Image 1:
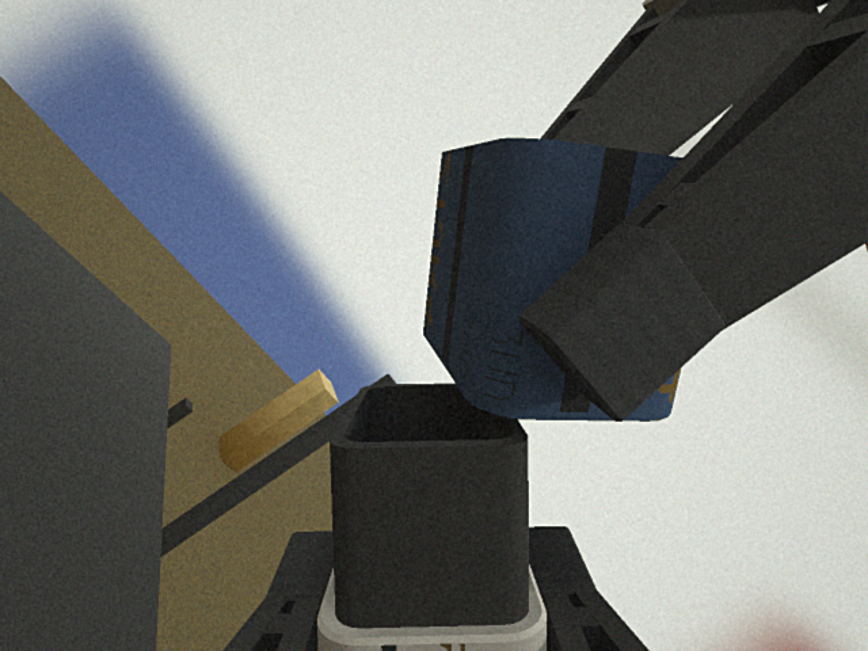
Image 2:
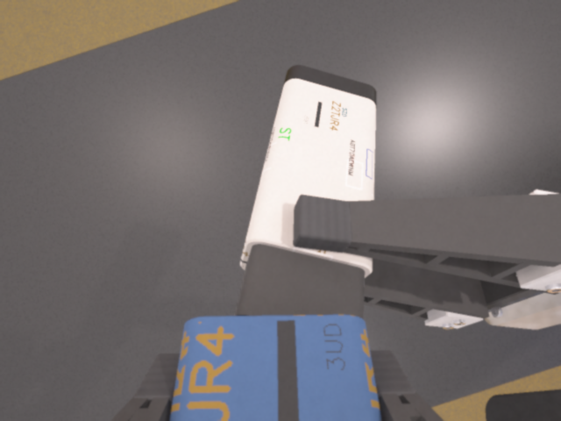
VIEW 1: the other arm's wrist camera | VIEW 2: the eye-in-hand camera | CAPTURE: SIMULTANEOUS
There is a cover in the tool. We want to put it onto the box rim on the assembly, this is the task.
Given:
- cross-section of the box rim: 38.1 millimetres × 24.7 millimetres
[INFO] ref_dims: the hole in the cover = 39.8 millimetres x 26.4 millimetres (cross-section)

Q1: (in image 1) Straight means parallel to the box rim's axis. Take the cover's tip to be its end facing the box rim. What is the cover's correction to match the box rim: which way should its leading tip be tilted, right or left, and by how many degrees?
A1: Right, 8 degrees
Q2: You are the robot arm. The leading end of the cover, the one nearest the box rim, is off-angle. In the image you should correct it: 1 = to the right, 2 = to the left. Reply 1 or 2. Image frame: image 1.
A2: 1
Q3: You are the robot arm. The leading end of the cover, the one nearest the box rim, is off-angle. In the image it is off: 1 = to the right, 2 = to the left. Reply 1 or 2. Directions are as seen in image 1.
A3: 2
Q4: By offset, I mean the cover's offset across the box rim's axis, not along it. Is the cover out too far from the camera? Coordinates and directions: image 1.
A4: Yes
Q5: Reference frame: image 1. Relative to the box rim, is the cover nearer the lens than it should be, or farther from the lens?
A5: Farther
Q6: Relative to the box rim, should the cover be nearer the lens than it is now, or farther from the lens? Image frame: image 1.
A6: Nearer
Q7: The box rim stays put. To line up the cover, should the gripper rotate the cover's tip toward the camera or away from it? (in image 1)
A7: Rotate the tip 8° toward the camera.
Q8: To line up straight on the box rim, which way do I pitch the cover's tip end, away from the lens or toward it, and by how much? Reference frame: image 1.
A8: Toward the lens, 8°
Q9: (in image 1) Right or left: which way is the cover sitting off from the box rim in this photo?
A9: right
